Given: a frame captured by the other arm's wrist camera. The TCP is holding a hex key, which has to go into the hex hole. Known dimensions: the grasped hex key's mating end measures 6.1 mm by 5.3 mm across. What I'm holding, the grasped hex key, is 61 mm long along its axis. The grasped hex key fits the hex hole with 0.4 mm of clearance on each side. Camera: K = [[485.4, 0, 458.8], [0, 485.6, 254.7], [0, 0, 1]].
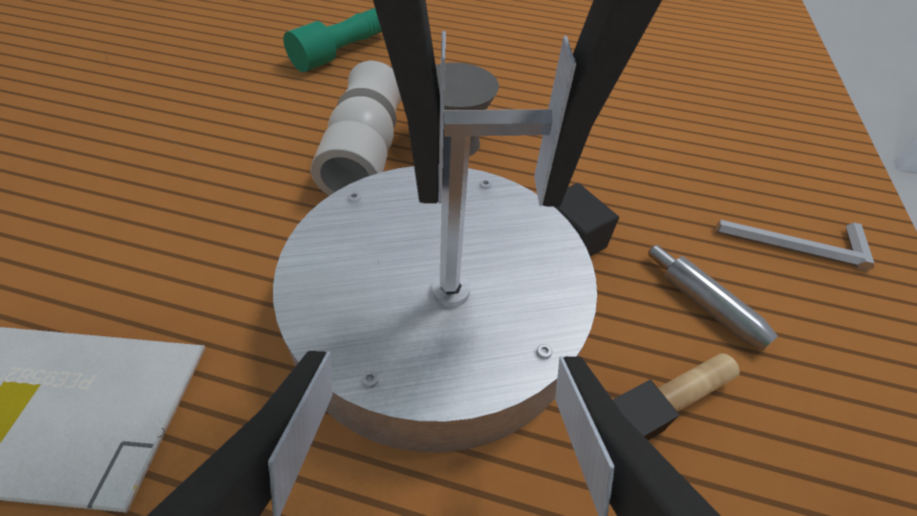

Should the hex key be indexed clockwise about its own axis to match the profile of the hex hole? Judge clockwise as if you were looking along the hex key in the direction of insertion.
No

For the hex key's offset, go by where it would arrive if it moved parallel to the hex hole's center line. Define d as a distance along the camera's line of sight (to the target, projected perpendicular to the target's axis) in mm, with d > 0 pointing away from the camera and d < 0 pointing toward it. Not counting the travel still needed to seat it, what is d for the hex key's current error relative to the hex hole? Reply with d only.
-1.6

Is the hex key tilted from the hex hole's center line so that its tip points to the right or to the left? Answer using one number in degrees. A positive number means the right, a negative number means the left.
0
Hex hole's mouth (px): (451, 286)
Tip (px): (449, 285)
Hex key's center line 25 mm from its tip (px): (452, 228)
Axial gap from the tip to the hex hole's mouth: 2.7 mm
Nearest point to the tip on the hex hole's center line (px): (451, 281)
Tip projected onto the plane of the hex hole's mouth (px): (449, 290)
